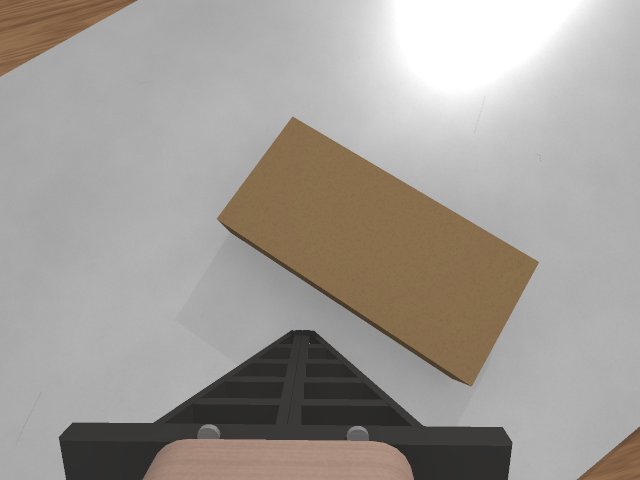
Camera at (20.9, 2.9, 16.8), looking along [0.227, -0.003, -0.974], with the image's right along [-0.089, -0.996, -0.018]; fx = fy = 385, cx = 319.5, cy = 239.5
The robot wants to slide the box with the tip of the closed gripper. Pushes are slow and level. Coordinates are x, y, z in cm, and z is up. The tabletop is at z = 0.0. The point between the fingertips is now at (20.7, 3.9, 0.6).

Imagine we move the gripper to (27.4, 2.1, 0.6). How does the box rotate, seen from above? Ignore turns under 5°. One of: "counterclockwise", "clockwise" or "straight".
clockwise

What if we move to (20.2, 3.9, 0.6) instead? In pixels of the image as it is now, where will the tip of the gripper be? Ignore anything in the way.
(303, 348)
